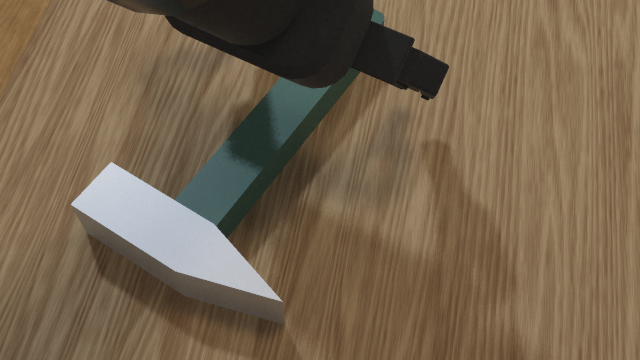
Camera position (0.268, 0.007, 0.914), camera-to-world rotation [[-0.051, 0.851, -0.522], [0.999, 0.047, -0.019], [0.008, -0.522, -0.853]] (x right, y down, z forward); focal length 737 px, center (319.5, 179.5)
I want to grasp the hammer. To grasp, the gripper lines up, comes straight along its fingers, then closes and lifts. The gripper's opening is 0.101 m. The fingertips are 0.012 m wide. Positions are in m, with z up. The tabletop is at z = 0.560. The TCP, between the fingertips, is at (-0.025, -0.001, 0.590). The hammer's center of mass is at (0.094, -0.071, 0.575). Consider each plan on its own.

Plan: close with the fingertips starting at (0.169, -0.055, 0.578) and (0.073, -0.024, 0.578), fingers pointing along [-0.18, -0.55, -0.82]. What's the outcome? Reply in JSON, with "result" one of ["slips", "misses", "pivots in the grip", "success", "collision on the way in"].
{"result": "pivots in the grip"}

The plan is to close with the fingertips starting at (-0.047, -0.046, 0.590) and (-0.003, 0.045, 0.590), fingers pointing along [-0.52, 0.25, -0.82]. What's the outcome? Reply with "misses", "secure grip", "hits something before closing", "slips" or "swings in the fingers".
misses
